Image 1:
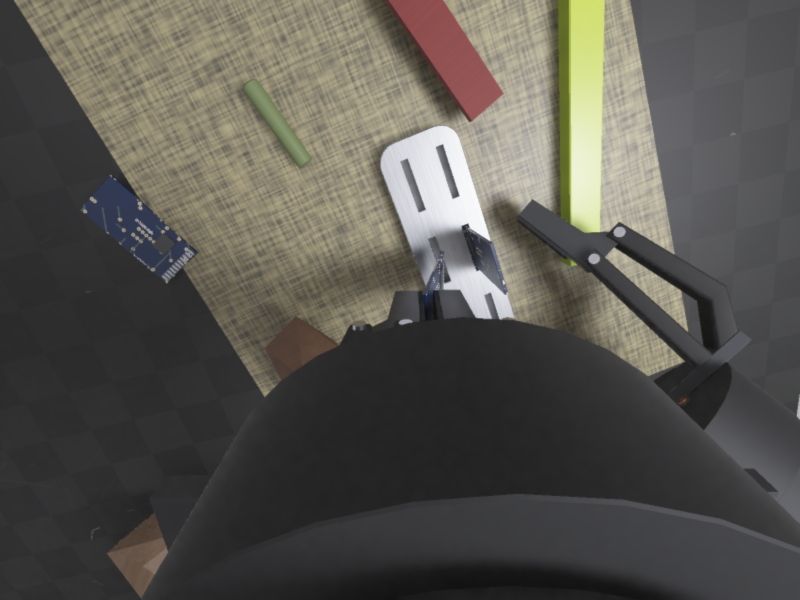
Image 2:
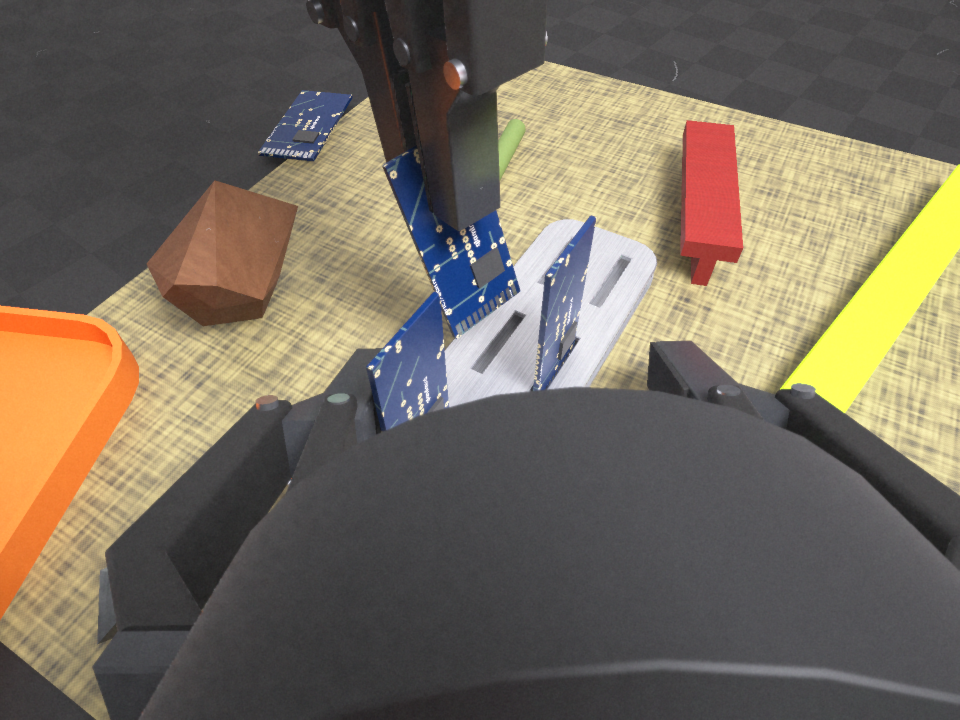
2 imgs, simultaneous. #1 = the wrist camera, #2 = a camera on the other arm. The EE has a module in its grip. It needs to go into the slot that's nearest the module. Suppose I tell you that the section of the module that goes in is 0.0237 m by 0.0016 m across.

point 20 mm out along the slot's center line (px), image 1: (447, 270)
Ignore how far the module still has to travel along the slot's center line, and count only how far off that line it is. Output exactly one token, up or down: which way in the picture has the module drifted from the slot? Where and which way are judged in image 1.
down
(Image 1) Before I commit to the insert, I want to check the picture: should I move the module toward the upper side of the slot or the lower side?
Move it toward the upper side in the picture.
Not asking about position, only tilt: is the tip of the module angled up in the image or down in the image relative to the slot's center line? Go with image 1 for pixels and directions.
up
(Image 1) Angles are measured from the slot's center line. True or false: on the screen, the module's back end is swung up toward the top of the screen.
False
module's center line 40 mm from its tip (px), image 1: (429, 309)
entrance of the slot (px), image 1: (440, 260)
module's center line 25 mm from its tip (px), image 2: (460, 237)
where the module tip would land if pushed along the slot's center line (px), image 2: (487, 344)
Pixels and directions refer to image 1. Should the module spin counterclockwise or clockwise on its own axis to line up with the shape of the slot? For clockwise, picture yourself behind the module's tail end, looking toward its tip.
counterclockwise
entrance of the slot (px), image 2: (499, 340)
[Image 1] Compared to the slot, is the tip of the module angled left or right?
Right.
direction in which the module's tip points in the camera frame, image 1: [0.22, -0.42, 0.88]
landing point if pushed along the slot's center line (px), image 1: (438, 267)
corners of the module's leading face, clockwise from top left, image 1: (440, 251), (444, 251), (444, 295), (440, 295)
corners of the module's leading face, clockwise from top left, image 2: (453, 337), (517, 290), (520, 291), (456, 339)
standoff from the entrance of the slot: 13.0 mm
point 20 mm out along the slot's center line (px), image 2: (500, 292)
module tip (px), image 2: (487, 314)
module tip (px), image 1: (442, 273)
